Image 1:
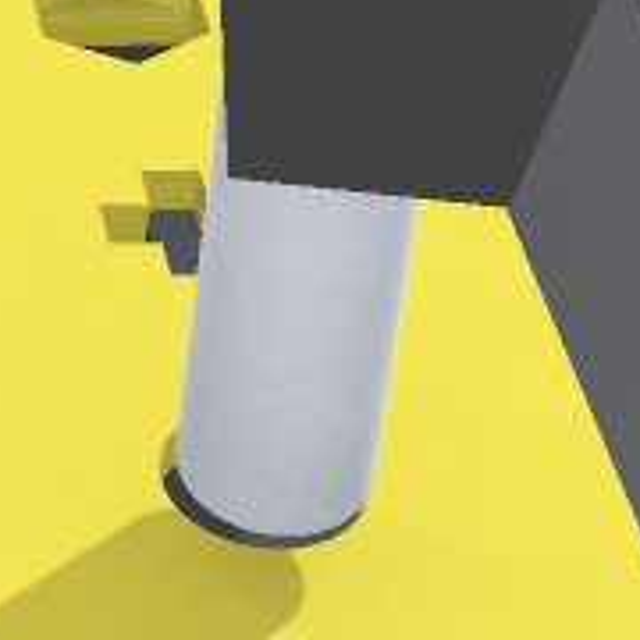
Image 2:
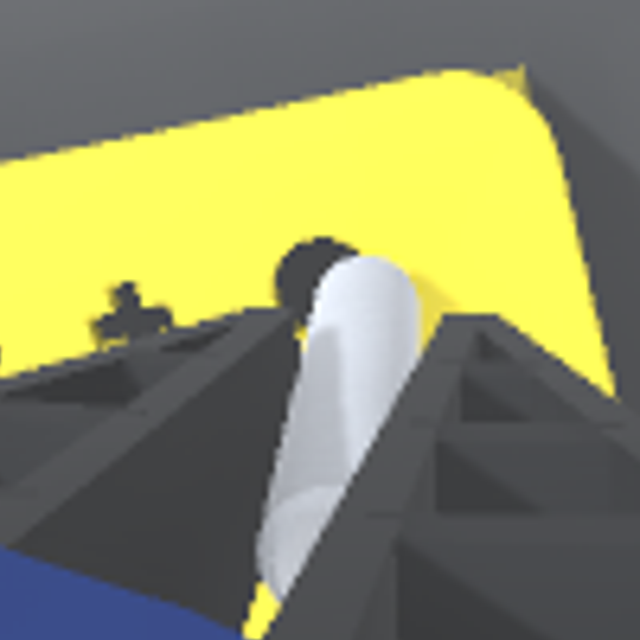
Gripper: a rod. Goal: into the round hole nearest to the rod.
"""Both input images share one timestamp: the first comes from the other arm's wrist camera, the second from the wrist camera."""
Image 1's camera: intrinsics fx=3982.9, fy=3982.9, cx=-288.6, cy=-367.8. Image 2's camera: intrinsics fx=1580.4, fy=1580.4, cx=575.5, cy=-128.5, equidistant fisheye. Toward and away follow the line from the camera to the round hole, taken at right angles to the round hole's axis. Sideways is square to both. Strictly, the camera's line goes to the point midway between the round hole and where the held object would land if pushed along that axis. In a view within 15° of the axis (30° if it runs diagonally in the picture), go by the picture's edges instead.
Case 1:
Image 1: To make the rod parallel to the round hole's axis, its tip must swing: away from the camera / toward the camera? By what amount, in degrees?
4 degrees toward

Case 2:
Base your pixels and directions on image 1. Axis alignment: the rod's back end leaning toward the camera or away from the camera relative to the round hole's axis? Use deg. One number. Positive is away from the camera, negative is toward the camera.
-4

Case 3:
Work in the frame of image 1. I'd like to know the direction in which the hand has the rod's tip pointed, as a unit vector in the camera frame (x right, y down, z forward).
[-0.02, 0.82, 0.57]

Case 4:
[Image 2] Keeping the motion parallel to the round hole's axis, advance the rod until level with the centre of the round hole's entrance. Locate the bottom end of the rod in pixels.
(371, 290)

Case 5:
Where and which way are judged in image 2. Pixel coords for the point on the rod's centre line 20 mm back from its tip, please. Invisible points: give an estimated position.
(358, 375)

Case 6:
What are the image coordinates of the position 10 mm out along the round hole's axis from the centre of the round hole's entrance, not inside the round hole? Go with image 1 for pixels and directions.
(287, 305)

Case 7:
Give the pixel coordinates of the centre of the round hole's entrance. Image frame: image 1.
(263, 475)

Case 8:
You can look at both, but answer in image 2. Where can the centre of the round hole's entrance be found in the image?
(324, 290)

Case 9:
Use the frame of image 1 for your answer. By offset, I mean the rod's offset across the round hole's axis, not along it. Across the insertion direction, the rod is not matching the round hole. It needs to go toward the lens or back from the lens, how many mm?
Back from the lens, 4 mm.

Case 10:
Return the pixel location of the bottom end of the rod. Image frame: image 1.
(272, 476)

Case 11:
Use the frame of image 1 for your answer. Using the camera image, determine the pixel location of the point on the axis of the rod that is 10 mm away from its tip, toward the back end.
(296, 312)

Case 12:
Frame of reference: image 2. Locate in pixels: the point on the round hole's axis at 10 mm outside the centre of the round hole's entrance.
(308, 321)

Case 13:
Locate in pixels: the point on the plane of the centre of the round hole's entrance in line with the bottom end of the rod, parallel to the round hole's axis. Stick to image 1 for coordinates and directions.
(263, 539)

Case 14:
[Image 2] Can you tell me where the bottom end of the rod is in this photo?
(367, 302)
